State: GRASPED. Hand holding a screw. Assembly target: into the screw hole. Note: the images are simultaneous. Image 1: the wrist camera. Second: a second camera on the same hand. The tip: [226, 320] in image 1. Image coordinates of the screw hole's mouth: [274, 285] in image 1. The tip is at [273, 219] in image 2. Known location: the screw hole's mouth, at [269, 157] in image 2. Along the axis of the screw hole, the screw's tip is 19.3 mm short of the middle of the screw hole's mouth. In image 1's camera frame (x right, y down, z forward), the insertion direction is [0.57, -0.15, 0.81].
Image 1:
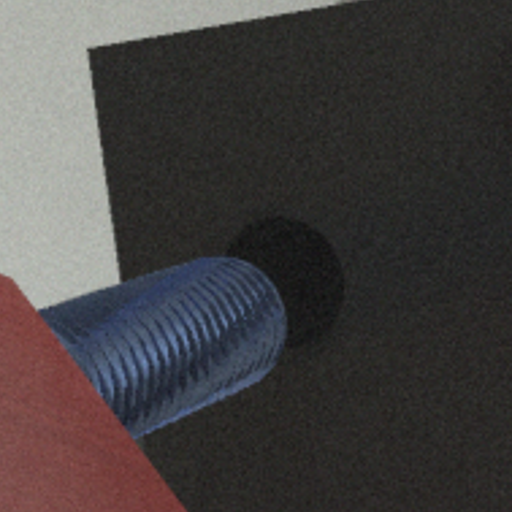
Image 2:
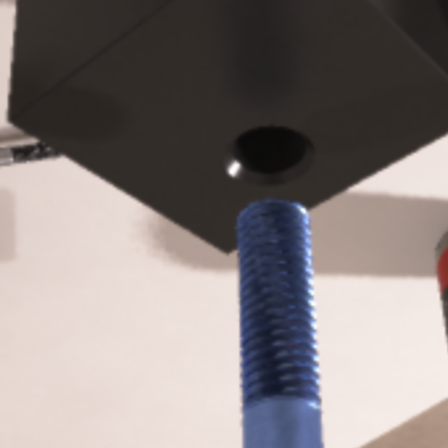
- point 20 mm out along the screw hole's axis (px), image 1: [205, 310]
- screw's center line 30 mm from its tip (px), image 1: [107, 366]
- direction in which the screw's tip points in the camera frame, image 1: [0.55, -0.14, 0.82]
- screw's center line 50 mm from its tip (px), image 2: [282, 428]
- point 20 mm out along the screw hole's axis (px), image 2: [274, 229]
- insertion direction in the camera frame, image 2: [-0.06, -0.88, 0.47]
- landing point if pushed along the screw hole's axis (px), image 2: [268, 149]
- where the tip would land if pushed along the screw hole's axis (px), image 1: [292, 295]
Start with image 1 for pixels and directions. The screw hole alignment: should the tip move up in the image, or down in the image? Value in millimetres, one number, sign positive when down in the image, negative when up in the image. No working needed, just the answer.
-2
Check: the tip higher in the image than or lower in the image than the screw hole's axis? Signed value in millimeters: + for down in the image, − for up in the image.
2
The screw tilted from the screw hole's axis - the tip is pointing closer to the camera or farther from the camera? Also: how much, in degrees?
farther, 1 deg
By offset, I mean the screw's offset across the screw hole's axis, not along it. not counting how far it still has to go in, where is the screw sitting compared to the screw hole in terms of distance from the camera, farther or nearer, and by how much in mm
nearer, 2 mm
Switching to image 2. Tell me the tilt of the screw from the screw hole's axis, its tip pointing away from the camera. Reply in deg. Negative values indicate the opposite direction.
1
